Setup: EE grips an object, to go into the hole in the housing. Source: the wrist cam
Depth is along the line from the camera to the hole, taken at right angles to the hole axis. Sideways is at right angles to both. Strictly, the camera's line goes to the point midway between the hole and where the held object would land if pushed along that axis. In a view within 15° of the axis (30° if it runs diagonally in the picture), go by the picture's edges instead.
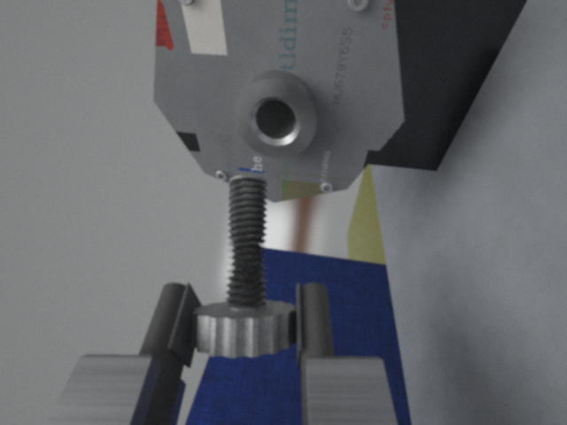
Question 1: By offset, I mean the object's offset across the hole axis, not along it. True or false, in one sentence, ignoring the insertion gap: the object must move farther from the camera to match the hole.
False, it must not move farther from the camera.
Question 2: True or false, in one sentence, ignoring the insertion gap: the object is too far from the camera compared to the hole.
True, it is too far from the camera.
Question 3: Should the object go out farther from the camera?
No
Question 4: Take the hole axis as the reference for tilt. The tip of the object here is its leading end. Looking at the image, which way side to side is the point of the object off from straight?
Left
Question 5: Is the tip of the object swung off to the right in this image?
No.
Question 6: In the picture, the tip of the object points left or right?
left
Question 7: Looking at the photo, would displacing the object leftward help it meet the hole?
No
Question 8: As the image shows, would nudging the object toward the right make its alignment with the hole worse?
No
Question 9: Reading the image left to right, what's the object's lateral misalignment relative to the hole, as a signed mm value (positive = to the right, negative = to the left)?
-1.0 mm
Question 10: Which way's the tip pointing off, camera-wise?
Toward the camera.
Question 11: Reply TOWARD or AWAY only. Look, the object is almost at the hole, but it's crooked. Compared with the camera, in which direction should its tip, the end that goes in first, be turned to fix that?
AWAY
